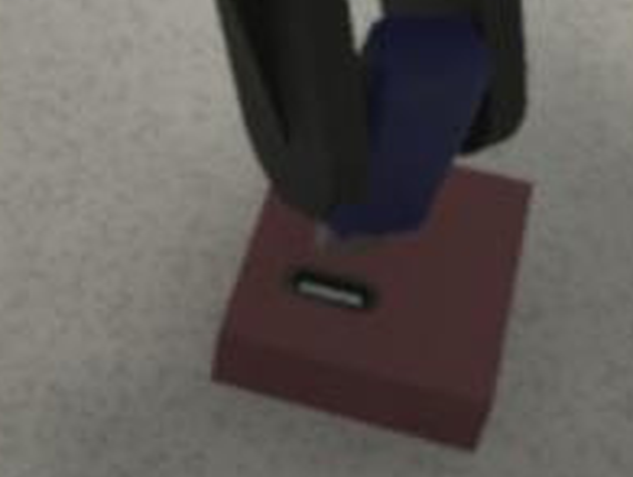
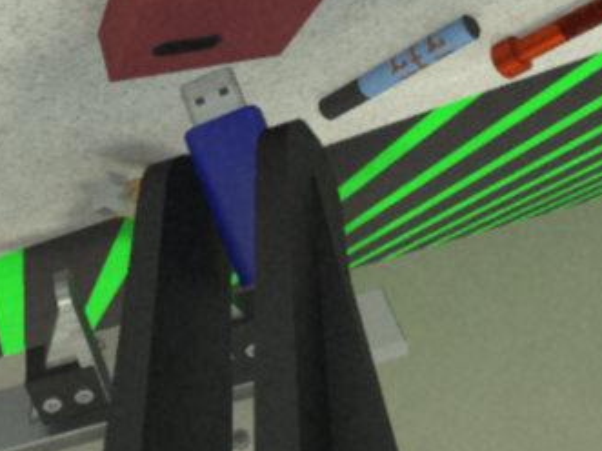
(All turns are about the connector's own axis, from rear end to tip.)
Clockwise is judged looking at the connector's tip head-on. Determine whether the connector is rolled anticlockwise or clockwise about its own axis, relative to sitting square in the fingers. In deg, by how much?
Anticlockwise, 17°

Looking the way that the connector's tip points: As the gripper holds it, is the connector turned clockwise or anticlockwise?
Clockwise

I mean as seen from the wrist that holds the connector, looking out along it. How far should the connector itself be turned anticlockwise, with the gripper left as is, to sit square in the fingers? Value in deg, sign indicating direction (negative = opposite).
17

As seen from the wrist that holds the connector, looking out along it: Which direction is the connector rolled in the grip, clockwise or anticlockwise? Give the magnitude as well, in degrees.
Clockwise, 17°

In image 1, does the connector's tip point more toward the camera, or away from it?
Away
